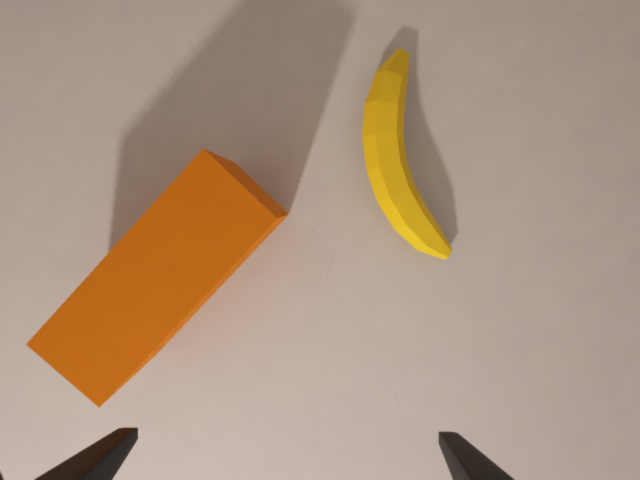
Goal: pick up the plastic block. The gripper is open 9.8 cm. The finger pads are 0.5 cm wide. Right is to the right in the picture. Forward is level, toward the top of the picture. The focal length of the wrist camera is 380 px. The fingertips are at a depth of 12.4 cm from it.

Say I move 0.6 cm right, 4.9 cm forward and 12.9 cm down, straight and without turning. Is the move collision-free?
No
